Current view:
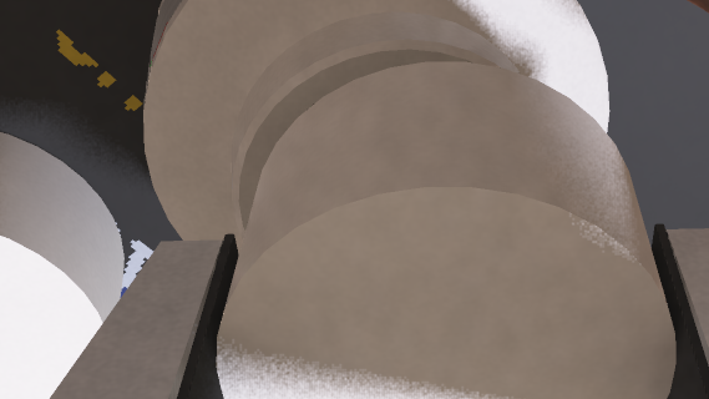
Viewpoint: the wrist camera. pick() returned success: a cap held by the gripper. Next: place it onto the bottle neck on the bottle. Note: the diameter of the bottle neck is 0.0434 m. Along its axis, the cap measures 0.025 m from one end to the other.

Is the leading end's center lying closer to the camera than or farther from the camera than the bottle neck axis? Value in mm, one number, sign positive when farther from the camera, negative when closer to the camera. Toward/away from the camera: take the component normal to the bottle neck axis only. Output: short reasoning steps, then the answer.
Leading end at (446, 238), bottle neck at (400, 198)
Gap along the axis ≈ 9.4 mm
Pushed straight on, it lands at (434, 197)
Its miss has a component of 8.5 px farther from the camera
Scale that way ≈ 6.3 px/mm
Offset = 8.5 / 6.3 = 1.3 mm
So: +1.3
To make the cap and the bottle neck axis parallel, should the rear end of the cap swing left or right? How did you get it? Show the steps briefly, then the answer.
Leading end at (446, 238)
20 mm back along its center line: (447, 345)
If it were straight, that would be at (478, 342)
The difference has a component of 30.8 px left
At about 9.08 px/mm, that's 30.8 / 9.08 = 3.4 mm
Its rear end leans asin(3.4 / 20) = 10° that way, so its leading end points right
So: right
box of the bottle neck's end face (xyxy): [239, 49, 551, 318]
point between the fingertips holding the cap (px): (447, 278)
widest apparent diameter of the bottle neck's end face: 315 px
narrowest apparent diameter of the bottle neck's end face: 265 px
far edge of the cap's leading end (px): (481, 371)
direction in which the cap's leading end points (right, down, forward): [-0.03, -0.65, 0.76]
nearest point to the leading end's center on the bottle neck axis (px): (411, 239)
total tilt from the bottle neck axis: 10°
